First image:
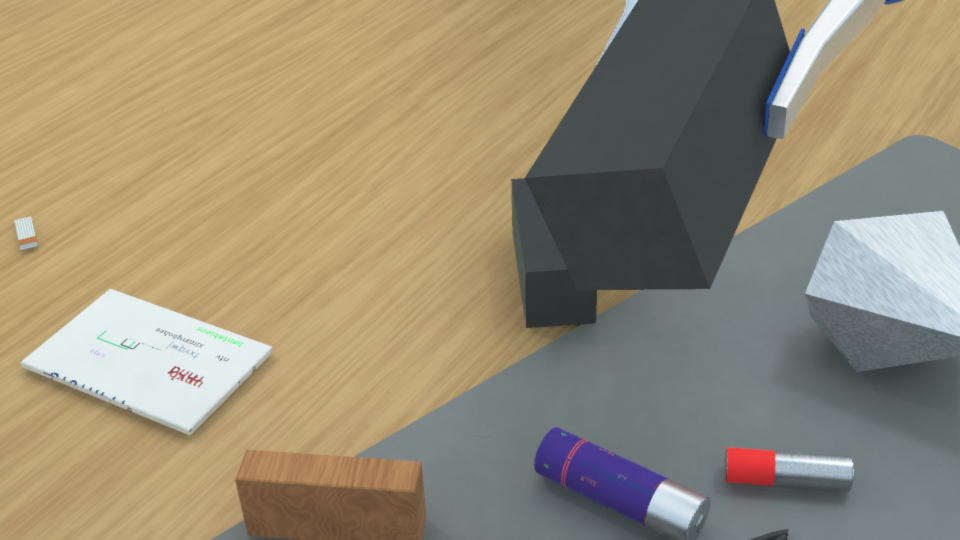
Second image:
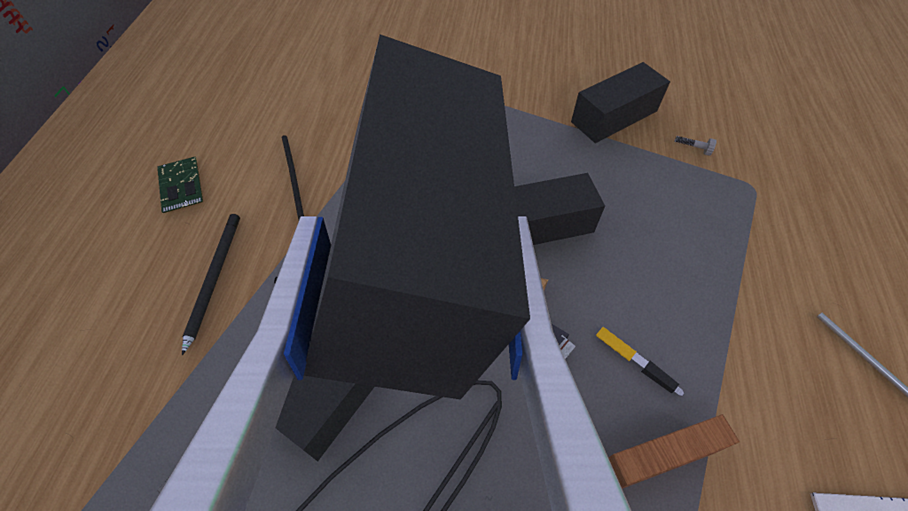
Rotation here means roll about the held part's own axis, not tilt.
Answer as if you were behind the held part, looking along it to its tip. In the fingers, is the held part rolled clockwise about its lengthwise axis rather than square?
yes

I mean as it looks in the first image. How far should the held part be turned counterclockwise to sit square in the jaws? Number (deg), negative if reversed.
-19.7
